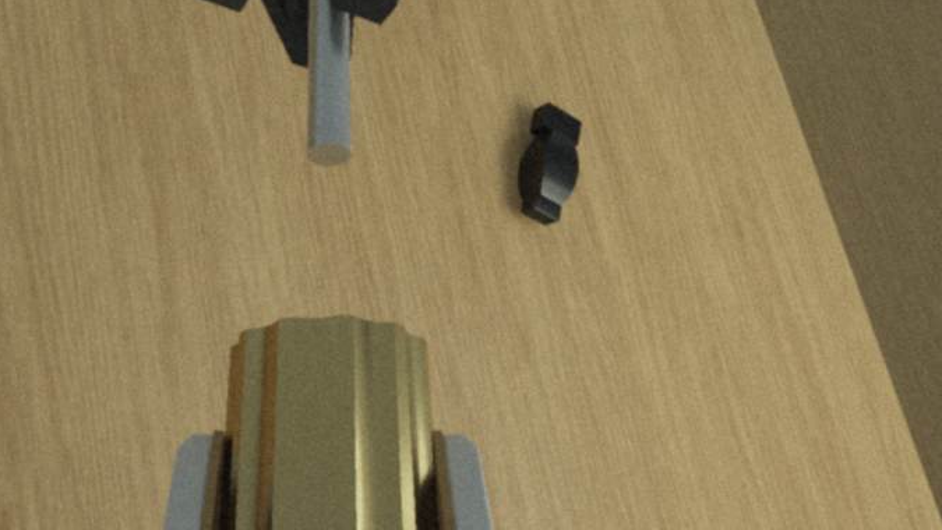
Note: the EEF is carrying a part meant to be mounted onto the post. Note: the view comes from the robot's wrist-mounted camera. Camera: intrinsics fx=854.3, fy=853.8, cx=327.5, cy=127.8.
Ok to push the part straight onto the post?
Yes. It's lined up and straight, so guide it straight on.
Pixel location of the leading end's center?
[329, 349]
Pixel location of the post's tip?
[329, 155]
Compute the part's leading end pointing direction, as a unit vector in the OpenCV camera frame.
[0.00, -0.84, 0.54]
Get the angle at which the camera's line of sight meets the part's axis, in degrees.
72 deg
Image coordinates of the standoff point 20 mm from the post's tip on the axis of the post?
[329, 324]
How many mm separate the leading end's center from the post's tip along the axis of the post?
22.6 mm
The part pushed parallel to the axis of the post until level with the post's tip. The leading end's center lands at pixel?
[329, 155]
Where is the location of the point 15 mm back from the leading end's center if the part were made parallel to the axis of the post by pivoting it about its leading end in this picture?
[329, 512]
